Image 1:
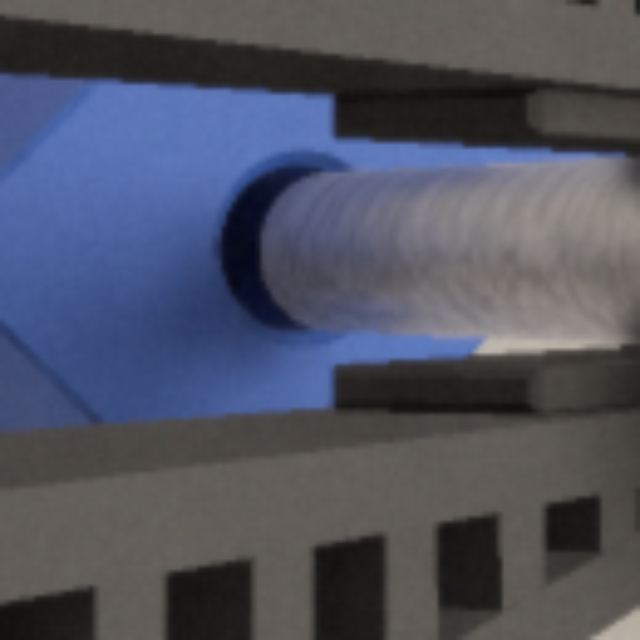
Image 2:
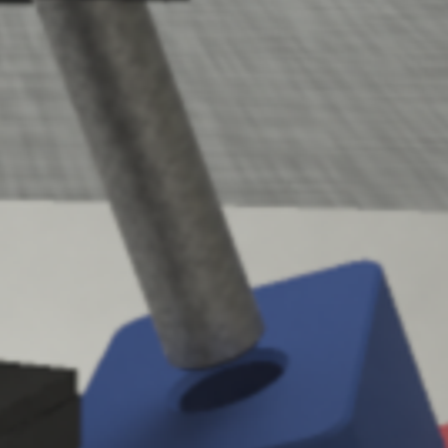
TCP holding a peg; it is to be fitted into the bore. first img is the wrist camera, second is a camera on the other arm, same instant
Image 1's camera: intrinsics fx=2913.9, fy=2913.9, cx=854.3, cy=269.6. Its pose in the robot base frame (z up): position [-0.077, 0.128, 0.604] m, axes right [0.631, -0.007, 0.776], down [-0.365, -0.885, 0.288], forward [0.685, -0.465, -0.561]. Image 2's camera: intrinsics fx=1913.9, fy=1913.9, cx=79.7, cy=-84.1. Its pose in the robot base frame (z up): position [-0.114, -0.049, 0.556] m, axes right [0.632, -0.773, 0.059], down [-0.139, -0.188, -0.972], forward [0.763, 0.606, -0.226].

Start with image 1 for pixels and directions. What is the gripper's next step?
It's lined up and straight, so guide it straight in.
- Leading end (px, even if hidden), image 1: (328, 251)
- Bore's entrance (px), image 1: (304, 249)
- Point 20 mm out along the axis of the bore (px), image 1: (456, 248)
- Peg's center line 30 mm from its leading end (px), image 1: (574, 250)
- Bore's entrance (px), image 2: (227, 379)
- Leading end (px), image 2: (218, 350)
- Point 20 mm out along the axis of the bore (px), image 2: (157, 188)
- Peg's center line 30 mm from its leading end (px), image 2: (111, 60)
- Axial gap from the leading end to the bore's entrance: 3.1 mm
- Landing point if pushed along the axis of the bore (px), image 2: (229, 379)
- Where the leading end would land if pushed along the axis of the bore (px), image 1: (306, 251)
